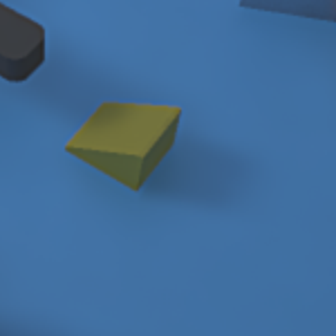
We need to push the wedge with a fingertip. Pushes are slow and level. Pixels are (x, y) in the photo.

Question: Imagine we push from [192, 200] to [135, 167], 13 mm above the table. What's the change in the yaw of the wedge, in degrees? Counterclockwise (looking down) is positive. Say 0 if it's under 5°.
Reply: -28
